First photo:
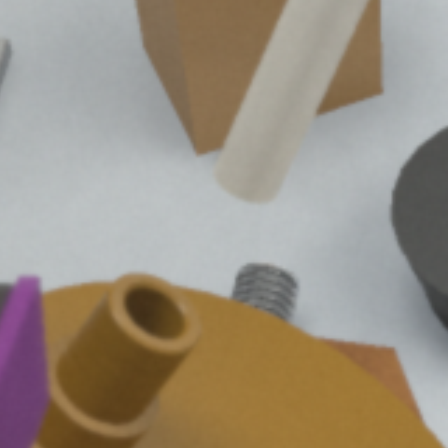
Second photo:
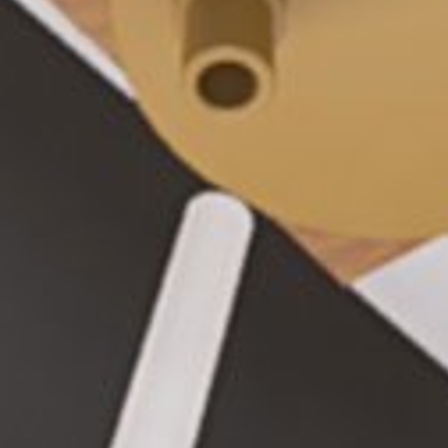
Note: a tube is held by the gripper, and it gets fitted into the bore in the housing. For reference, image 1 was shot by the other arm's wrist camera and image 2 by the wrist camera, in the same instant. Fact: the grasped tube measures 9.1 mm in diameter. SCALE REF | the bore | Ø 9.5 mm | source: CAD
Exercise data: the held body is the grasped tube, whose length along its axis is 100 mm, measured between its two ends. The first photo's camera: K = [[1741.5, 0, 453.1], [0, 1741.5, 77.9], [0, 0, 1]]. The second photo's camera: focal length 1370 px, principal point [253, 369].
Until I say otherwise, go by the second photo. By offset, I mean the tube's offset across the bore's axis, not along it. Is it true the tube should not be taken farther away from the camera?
Yes

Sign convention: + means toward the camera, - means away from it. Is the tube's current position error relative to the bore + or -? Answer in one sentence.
The error is -.

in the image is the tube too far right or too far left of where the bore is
too far left

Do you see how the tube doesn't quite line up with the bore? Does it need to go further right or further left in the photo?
It needs to go further right.

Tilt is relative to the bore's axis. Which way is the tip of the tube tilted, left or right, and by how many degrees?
Right, 10 degrees

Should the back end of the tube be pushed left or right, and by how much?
Right, 10°
